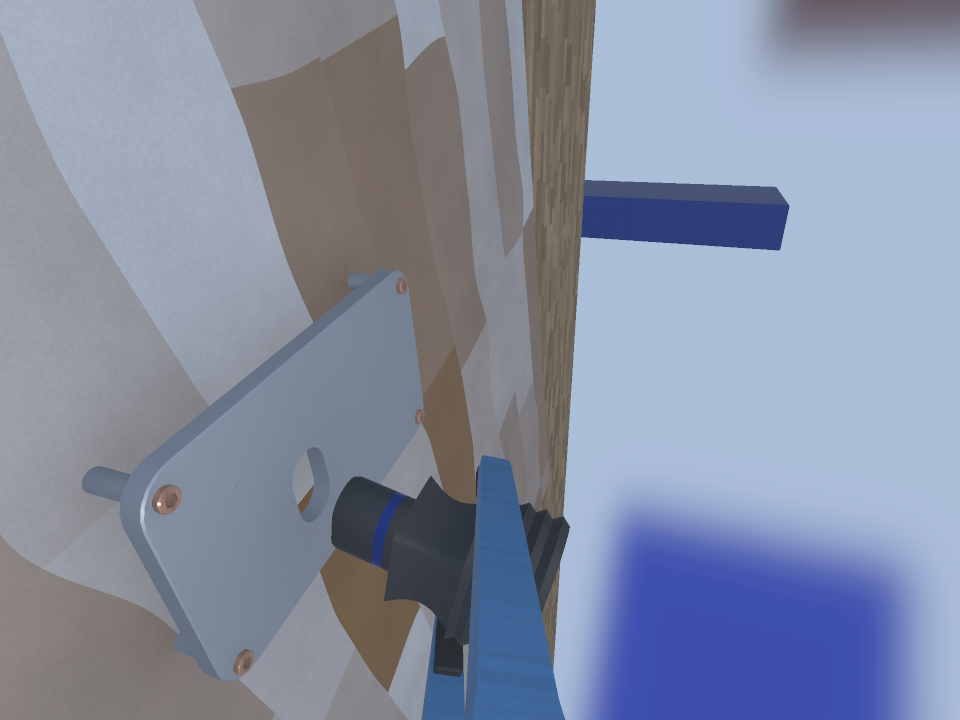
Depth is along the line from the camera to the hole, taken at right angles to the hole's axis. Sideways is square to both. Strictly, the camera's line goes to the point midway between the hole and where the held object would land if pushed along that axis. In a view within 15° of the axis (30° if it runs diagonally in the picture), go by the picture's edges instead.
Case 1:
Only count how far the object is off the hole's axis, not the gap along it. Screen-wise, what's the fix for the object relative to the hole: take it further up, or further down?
Take it further up on the screen.
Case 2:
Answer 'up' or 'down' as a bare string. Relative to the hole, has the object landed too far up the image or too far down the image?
down
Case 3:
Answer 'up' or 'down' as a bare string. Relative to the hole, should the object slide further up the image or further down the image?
up
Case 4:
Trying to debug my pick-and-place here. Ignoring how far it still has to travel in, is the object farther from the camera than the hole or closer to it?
Closer
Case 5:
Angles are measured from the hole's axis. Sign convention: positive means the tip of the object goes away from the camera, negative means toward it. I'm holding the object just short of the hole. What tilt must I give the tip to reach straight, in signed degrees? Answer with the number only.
11
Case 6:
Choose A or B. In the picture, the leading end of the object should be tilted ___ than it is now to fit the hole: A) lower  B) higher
A
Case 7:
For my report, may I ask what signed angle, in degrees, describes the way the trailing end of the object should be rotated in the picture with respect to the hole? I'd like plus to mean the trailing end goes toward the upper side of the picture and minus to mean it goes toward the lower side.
+9°
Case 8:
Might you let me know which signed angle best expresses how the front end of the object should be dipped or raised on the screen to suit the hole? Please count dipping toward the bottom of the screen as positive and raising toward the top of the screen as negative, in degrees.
+9°
